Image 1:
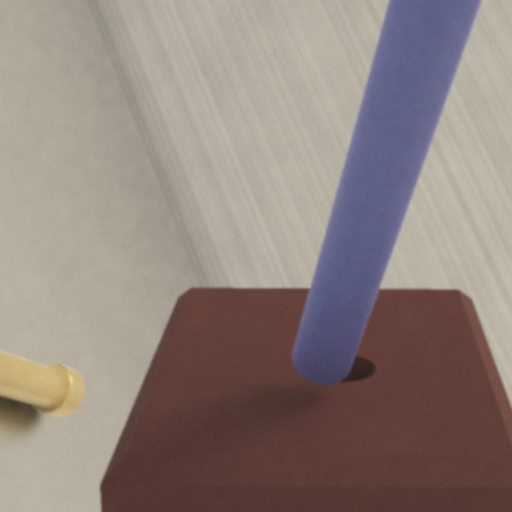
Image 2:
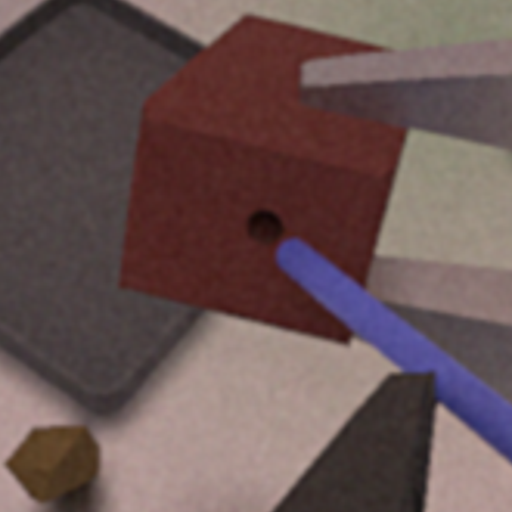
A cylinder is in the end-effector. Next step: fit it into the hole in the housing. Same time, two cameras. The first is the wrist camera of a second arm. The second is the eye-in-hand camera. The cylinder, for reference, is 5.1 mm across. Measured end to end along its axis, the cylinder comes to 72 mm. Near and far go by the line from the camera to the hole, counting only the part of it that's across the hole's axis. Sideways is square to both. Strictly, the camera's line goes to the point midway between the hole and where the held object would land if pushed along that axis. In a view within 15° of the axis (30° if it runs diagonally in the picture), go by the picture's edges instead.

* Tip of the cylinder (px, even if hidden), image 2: [291, 254]
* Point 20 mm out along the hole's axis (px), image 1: [345, 148]
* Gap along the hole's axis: 2.8 mm
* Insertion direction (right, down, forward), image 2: [0.01, -0.50, 0.87]

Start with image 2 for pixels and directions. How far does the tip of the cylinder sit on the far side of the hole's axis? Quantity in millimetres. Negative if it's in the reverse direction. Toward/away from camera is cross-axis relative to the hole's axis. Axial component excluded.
0.7
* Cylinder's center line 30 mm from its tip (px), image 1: [403, 101]
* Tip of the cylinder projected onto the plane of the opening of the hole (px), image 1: [321, 392]
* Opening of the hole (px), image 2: [264, 227]

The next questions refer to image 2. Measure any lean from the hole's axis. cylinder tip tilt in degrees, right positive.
-29

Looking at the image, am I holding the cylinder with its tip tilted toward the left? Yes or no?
Yes

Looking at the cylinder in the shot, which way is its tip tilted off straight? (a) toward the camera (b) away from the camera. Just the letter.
b

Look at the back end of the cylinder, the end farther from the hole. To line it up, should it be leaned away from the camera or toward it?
Away

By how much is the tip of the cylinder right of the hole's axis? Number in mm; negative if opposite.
5.5
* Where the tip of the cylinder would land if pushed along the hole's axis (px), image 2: [294, 246]
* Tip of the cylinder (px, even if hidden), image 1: [321, 361]
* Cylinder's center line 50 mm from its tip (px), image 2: [466, 397]
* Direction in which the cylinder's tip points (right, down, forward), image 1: [-0.18, 0.66, 0.73]
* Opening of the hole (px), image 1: [342, 367]
